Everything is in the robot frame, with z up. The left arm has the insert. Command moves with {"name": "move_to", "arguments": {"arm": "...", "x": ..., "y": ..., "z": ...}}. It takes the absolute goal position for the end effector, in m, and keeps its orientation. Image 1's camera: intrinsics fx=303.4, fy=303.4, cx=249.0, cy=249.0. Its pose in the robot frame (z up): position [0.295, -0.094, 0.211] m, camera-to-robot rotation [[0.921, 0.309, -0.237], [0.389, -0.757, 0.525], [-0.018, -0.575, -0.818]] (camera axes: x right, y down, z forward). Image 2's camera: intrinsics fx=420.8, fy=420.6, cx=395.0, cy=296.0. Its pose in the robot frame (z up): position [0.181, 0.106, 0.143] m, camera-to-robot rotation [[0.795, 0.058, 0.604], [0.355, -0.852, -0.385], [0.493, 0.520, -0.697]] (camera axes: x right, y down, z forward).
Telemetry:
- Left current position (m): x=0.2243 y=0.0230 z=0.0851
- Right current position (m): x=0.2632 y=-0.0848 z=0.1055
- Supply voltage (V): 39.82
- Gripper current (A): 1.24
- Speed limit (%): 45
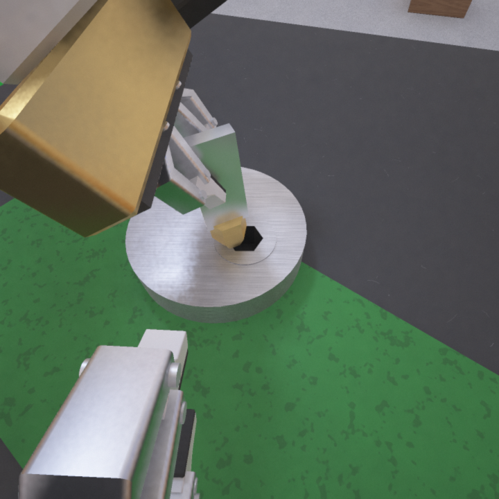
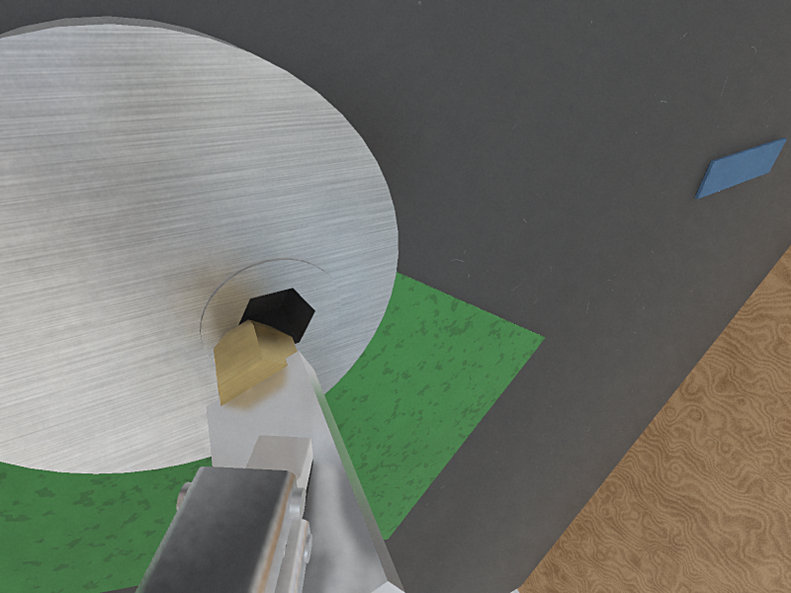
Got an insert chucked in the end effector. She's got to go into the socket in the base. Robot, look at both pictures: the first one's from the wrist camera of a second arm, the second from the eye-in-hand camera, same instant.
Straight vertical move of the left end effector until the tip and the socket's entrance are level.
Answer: {"name": "move_to", "arguments": {"arm": "left", "x": 0.2243, "y": 0.0230, "z": 0.0841}}
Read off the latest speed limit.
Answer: 45%
